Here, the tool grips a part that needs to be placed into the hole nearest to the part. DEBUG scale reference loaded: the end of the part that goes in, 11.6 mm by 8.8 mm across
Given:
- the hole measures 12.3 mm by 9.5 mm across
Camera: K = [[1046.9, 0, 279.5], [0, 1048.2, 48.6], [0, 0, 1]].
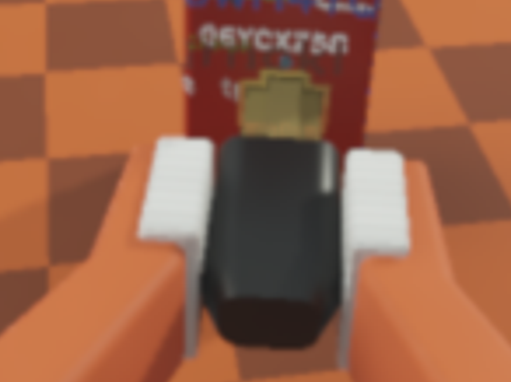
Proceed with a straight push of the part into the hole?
Yes. It's lined up and straight, so slide it straight in.
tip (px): [282, 107]
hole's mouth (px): [283, 106]
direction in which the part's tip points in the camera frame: [0.04, -0.56, 0.83]
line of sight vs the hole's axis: 37 deg
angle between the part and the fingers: 0 deg

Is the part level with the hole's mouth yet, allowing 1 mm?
yes
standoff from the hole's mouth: 0.0 cm
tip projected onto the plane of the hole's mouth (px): [282, 106]
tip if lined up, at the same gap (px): [282, 107]
